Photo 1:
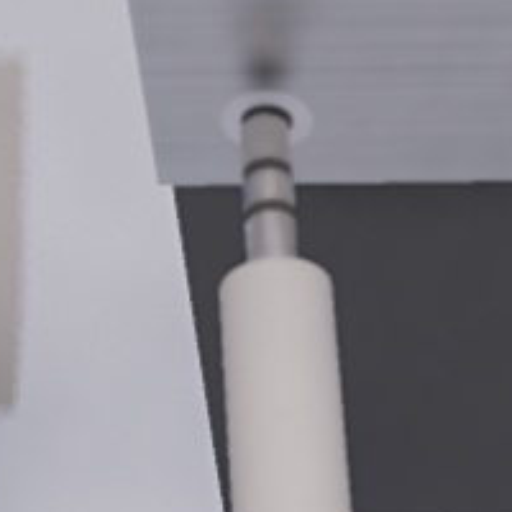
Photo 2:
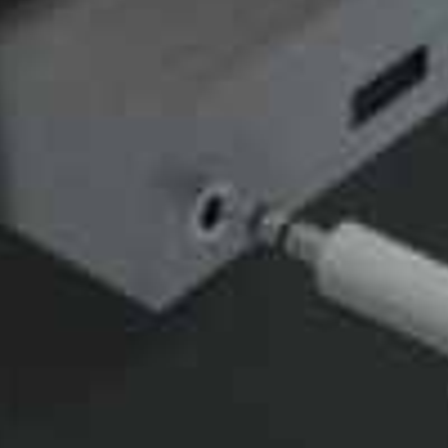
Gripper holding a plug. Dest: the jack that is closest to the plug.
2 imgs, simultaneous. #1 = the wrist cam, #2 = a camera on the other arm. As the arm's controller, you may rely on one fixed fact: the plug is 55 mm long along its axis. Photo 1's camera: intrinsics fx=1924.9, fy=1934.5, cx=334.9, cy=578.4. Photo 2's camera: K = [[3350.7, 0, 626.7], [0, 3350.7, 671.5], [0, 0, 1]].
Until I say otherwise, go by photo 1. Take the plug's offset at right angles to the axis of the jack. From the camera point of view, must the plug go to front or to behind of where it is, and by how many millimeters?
To behind, 2.2 mm

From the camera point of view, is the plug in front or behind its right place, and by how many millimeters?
In front, 2.2 mm

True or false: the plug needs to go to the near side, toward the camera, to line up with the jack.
False

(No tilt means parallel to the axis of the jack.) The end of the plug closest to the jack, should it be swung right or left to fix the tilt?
It should be swung right.
